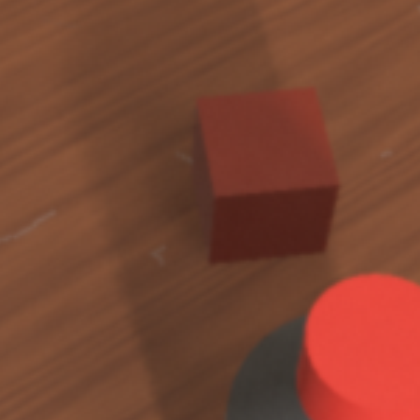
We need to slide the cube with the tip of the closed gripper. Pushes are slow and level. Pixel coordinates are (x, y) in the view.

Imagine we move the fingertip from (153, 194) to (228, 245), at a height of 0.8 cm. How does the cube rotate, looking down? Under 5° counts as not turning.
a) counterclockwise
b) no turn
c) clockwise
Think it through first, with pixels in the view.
In the view, it goes mostly right.
The center of mass is at (261, 176). Projected to the push's height, it's at (258, 194).
The push's line passes below the center of mass.
Pushing right, below the center of mass, turns it counterclockwise.
Answer: a
